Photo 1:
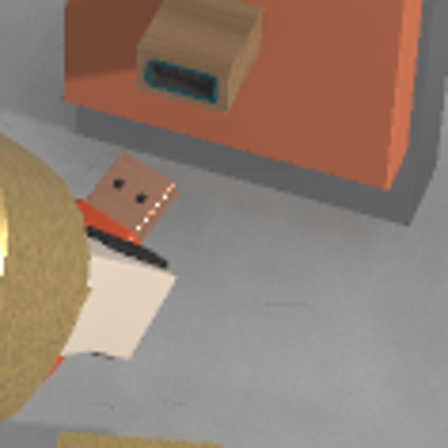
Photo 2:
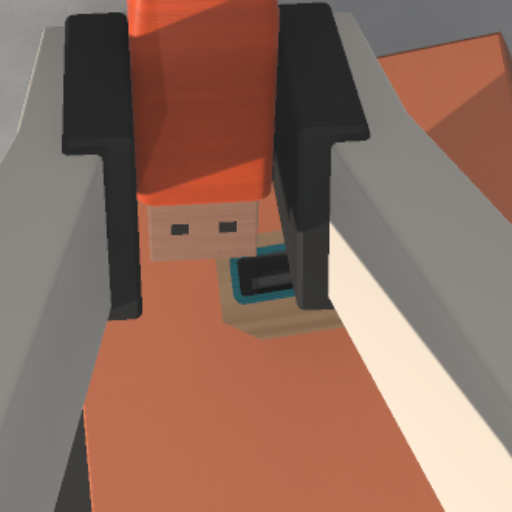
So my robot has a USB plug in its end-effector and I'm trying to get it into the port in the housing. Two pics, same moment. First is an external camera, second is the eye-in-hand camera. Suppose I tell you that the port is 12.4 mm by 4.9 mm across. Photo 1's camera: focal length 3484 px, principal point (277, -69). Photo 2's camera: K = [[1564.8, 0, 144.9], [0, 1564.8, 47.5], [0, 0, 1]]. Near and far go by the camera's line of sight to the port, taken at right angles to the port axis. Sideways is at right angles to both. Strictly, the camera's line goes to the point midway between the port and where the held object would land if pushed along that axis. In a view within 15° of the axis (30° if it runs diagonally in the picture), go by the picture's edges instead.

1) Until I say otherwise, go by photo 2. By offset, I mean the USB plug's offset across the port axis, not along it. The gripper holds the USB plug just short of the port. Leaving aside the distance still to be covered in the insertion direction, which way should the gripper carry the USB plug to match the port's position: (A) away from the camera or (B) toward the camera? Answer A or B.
B
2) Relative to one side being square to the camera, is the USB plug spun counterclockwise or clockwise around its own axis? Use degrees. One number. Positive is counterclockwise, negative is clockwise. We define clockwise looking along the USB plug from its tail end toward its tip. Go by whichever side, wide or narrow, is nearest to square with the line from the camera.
4
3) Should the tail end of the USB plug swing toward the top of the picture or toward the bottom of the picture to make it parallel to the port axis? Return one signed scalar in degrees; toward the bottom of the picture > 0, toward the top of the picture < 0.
32
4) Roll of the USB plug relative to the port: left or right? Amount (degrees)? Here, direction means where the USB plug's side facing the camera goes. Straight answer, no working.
right, 1 degree
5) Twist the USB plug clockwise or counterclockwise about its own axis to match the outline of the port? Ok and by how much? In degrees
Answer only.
clockwise, 1 degree
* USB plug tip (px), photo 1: (151, 171)
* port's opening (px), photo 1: (181, 80)
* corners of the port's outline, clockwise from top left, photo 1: (150, 62), (214, 79), (213, 99), (150, 82)
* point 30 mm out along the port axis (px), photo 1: (124, 185)
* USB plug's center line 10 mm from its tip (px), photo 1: (117, 215)
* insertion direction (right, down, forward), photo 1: [0.32, -0.59, 0.74]
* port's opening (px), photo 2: (285, 270)
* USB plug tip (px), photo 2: (202, 244)
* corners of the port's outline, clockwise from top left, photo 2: (236, 259), (330, 243), (335, 281), (241, 297)
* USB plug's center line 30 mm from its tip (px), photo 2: (202, 56)
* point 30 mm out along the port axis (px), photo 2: (218, 227)
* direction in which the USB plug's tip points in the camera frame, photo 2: [0.03, 0.71, 0.70]
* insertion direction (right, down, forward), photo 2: [0.33, 0.29, 0.90]
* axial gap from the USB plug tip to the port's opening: 25.4 mm
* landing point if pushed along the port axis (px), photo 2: (260, 278)
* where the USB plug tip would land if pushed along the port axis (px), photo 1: (199, 83)
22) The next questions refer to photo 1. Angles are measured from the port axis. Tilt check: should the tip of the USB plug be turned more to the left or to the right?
left
